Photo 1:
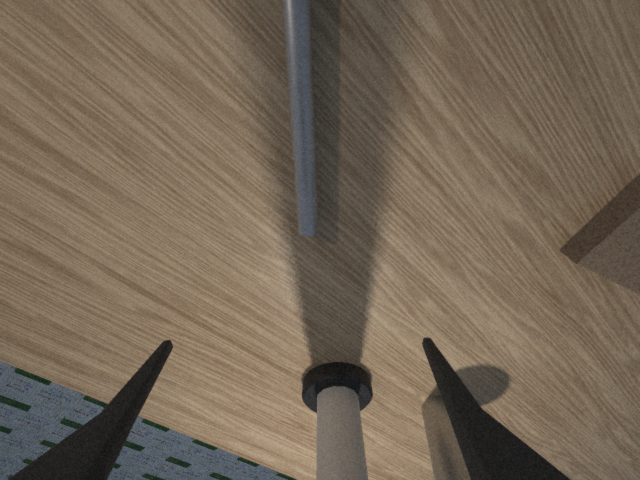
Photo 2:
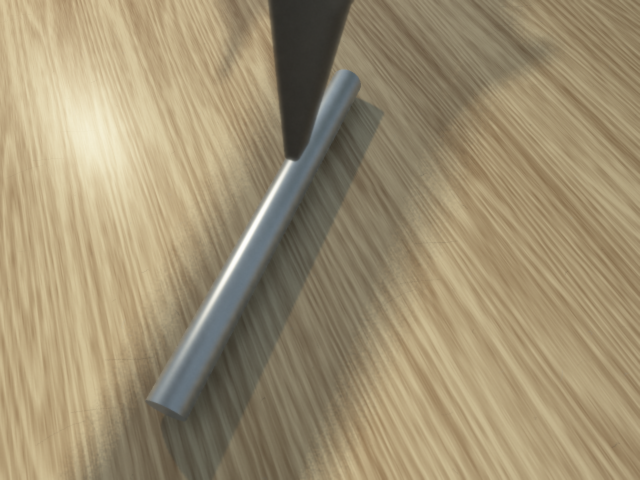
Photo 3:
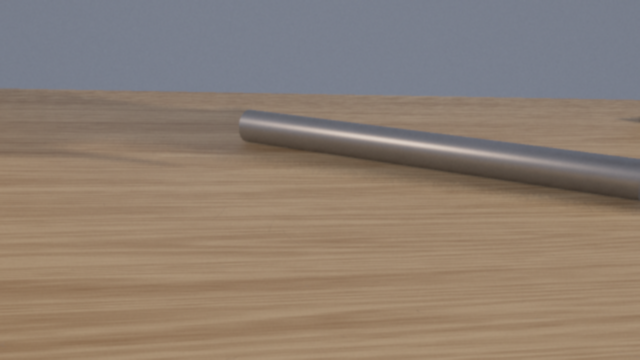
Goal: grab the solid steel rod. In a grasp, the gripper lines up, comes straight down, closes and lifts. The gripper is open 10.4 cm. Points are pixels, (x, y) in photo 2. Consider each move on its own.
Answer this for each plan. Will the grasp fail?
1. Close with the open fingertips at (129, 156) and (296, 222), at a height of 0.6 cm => No
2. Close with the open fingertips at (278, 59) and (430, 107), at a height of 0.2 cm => Yes
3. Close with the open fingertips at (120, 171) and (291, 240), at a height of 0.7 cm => No
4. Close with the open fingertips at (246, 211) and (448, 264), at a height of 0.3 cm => No
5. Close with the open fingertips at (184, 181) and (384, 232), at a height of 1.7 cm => Yes
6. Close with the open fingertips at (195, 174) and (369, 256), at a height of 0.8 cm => No
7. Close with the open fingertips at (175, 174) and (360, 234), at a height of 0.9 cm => No
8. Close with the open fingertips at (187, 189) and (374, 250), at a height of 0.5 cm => No
